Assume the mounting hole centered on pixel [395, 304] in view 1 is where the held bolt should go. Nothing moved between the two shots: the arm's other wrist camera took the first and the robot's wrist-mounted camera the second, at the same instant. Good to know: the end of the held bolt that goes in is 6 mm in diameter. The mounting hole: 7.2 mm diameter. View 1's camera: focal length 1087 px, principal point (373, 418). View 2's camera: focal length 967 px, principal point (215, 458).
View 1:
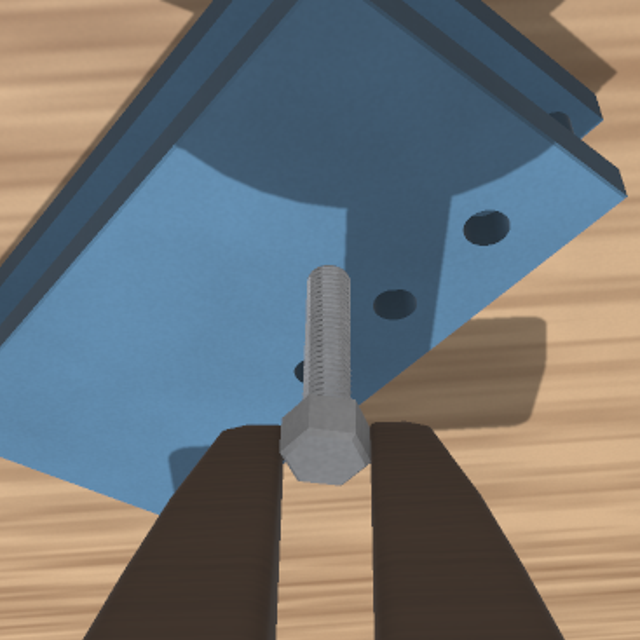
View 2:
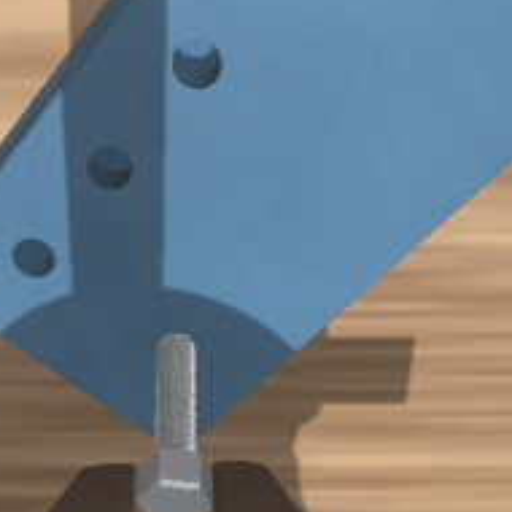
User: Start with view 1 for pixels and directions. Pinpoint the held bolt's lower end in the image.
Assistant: (328, 280)

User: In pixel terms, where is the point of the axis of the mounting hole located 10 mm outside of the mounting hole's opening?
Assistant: (400, 351)

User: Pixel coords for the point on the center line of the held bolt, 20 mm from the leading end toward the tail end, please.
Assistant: (327, 383)

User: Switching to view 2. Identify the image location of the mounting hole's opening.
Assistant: (109, 168)

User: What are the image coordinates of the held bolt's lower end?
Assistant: (177, 347)

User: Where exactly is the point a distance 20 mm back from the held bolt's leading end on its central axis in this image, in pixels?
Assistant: (175, 439)

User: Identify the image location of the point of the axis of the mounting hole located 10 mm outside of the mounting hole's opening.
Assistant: (101, 197)

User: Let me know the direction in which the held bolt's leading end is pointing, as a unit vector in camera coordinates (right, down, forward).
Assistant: [-0.02, -0.73, 0.69]

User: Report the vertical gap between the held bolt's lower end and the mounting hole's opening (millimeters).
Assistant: 16 mm

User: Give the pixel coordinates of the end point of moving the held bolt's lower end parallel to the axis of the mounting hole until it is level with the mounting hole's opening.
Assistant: (182, 293)

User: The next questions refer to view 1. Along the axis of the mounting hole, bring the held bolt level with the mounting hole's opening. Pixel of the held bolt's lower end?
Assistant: (324, 203)

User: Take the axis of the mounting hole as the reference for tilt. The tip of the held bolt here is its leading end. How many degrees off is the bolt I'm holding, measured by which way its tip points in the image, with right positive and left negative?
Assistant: 2.5°

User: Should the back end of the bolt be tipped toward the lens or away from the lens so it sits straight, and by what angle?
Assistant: Away from the lens, 5.8°

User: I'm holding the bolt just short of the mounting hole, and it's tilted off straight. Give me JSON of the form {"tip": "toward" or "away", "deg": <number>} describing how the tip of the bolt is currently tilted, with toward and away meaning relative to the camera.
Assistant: {"tip": "away", "deg": 5.8}

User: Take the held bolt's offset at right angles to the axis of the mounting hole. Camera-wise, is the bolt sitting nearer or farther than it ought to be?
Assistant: nearer

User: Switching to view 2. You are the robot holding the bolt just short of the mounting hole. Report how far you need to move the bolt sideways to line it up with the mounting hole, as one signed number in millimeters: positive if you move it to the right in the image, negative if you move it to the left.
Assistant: -15 mm
